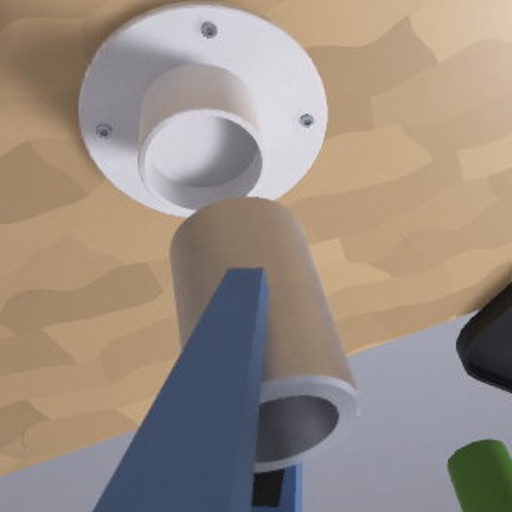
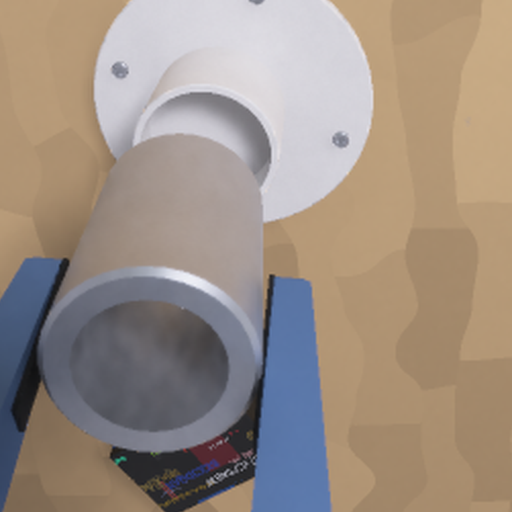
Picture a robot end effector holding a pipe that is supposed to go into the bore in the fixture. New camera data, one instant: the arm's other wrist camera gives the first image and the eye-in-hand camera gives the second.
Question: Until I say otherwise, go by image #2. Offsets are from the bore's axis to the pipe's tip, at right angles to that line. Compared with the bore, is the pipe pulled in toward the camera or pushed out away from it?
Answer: Pulled in
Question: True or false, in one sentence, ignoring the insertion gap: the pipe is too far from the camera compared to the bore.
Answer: False, it is not too far from the camera.
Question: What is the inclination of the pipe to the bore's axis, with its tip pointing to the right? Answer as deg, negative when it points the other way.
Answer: -3
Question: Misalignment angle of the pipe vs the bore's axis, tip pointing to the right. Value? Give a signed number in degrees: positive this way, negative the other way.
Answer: -3
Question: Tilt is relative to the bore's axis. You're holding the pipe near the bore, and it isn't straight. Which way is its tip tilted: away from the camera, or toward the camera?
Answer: away
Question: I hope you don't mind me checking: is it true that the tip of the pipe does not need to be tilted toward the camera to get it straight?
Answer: No
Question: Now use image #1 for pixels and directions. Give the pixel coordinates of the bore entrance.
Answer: (205, 165)
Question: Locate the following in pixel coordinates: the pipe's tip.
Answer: (238, 247)
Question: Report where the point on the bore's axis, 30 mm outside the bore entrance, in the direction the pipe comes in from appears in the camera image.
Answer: (209, 224)
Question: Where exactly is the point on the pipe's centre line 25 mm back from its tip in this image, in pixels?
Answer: (255, 318)
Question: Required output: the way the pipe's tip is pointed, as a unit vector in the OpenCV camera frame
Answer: [-0.28, -0.67, 0.69]
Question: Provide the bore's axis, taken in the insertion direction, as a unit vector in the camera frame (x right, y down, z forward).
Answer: [-0.22, -0.63, 0.75]
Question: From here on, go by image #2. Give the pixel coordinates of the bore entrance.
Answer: (205, 153)
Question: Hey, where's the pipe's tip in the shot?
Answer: (182, 208)
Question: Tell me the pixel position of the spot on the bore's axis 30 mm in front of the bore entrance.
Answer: (187, 209)
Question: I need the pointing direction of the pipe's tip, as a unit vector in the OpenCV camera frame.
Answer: [-0.01, -0.36, 0.93]
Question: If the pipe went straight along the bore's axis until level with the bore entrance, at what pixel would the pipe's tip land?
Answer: (208, 130)
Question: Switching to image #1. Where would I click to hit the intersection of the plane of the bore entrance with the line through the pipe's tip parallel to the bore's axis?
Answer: (227, 162)
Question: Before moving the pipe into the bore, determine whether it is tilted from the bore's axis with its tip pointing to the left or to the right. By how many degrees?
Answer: 4 degrees left
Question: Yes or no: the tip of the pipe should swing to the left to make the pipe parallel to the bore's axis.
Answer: No
